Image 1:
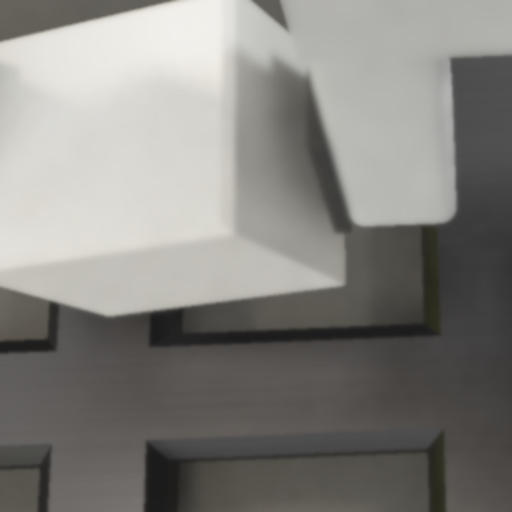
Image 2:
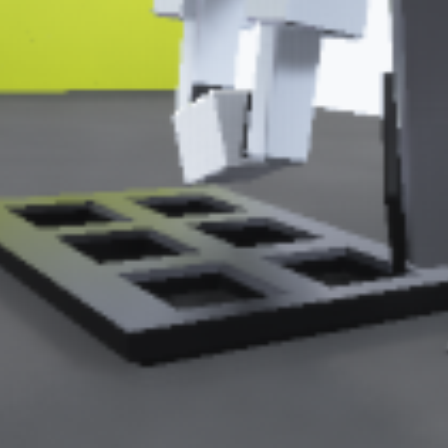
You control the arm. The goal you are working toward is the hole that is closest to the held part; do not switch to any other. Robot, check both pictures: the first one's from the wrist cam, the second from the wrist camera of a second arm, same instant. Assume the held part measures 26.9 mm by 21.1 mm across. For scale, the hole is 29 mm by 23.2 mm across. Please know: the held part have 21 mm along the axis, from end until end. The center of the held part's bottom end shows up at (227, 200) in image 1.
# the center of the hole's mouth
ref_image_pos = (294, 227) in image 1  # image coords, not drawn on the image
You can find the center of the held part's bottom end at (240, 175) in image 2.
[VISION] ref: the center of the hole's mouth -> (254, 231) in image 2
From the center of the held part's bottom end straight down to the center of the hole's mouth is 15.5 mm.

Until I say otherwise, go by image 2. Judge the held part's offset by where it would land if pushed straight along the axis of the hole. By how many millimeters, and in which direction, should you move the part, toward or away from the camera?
3 mm toward the camera
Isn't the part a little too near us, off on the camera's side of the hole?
No
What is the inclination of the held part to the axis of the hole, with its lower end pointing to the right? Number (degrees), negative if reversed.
10
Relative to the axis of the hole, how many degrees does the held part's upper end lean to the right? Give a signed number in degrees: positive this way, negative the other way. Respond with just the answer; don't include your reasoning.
-10
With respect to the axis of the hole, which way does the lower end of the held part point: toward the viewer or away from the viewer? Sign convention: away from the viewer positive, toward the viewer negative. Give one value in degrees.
-16
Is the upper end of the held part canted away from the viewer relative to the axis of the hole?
Yes
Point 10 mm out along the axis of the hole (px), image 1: (278, 198)
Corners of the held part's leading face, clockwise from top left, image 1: (124, 130), (338, 89), (341, 279), (119, 309)
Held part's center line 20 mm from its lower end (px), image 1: (97, 135)
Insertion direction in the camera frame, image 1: [0.01, 0.24, 0.97]
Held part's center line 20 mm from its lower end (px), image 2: (227, 104)
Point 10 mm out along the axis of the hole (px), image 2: (254, 196)
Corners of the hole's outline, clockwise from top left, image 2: (194, 225), (264, 218), (316, 237), (242, 246)
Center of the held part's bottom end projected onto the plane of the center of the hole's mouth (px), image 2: (240, 229)
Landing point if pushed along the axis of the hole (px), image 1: (258, 245)
